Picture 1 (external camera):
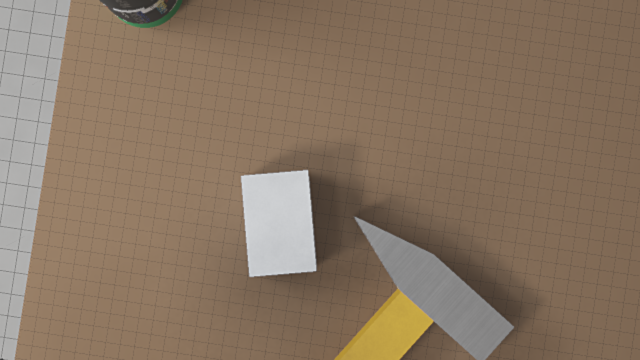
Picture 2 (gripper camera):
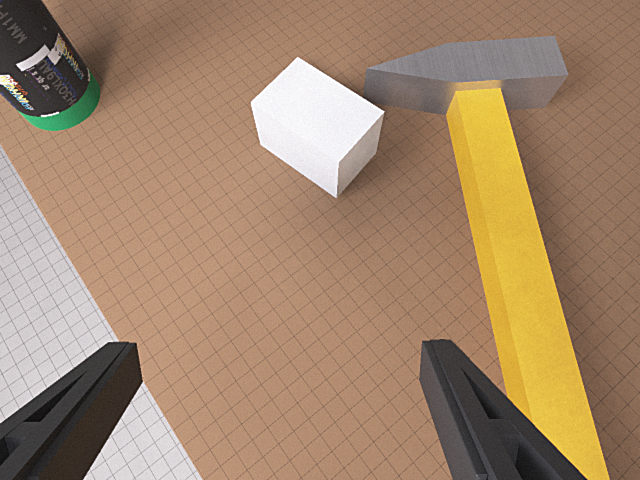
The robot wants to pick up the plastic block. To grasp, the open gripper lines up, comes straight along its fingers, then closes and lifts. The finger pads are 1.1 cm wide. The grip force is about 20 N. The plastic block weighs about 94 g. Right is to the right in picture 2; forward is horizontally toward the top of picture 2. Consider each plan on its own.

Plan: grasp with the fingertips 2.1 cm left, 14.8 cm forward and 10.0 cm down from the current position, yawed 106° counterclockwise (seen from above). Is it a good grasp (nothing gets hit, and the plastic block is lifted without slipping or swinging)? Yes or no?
No

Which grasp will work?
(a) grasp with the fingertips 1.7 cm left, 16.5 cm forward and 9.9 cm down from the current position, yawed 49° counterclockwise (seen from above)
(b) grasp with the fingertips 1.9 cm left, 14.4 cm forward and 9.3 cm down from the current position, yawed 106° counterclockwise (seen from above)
(a)

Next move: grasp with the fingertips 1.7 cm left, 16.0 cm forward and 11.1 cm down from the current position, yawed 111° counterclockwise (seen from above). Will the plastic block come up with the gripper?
No.
